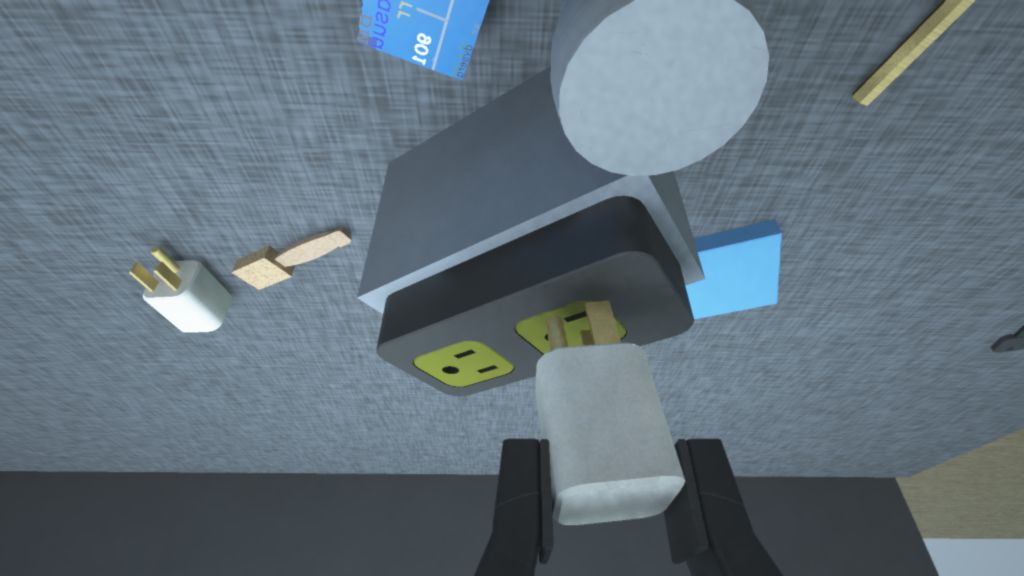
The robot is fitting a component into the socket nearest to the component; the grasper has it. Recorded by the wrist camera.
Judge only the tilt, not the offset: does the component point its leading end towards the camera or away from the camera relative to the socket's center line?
away
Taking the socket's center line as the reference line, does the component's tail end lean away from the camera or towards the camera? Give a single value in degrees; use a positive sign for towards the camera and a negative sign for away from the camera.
3
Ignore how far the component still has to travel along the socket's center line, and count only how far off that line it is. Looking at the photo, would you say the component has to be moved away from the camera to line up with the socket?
Yes
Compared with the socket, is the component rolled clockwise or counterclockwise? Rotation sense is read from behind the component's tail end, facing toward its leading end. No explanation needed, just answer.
clockwise
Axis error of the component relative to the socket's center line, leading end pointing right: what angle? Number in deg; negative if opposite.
-6
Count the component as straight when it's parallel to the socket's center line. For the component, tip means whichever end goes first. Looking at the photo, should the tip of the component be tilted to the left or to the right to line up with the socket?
To the right.
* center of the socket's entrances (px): (571, 331)
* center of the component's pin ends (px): (575, 318)
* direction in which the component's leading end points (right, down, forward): [-0.10, -0.76, 0.65]
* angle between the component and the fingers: 7 degrees
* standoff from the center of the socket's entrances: 4 mm
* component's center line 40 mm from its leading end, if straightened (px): (588, 468)
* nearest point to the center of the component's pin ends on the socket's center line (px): (572, 344)
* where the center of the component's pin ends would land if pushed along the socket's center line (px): (574, 304)
